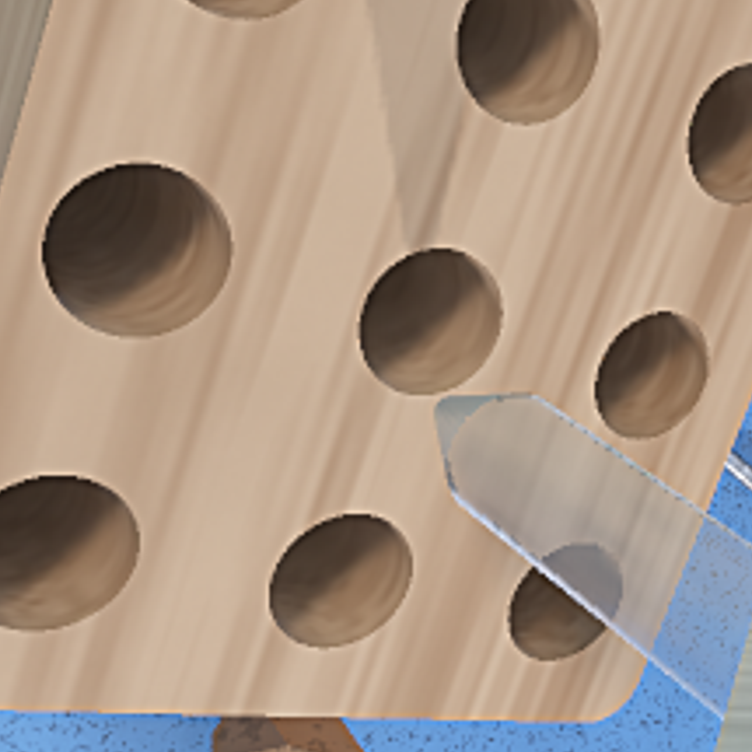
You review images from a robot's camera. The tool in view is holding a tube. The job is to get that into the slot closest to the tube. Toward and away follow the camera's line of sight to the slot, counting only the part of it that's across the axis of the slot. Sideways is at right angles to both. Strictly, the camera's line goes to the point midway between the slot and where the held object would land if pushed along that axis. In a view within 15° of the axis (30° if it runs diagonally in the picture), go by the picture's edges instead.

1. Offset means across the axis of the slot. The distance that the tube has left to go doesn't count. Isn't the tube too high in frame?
No
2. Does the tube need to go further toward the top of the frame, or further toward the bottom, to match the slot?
Further toward the top
